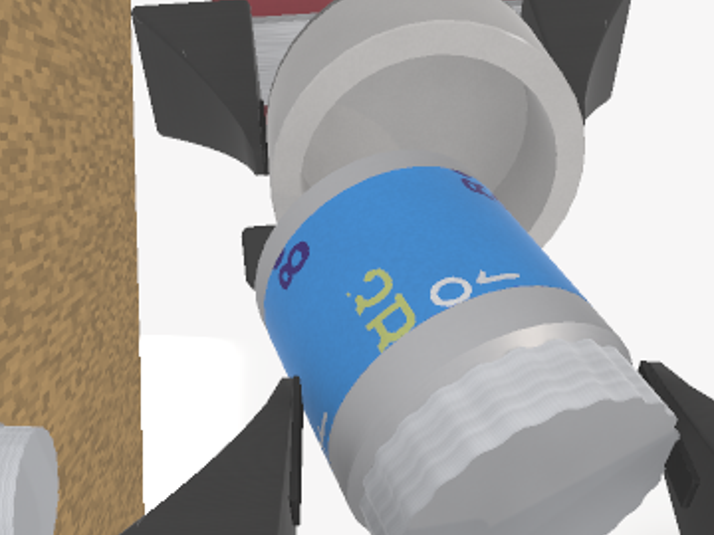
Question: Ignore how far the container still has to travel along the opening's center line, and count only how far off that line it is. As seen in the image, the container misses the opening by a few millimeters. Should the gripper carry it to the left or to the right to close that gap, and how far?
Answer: To the right, 15.5 mm

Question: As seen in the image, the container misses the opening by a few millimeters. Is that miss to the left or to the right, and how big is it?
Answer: To the left, 15.5 mm

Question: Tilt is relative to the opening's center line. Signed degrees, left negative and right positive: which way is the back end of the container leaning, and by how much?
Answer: +14°

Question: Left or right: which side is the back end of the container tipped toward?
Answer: Right

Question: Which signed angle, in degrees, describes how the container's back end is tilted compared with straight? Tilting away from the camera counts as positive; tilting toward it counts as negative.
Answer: +8°

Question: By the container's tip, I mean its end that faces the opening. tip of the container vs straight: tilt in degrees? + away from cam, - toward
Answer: -8°

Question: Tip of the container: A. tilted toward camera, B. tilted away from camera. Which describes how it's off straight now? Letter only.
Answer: A
